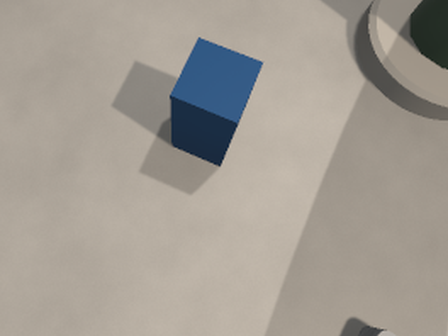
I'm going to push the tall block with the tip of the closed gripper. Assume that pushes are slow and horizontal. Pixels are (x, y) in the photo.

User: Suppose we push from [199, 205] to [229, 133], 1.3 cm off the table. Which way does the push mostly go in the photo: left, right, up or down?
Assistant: up

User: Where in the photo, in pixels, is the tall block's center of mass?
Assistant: [210, 110]

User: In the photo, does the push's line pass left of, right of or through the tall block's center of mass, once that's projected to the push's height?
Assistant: Right of it

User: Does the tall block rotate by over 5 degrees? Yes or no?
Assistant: Yes
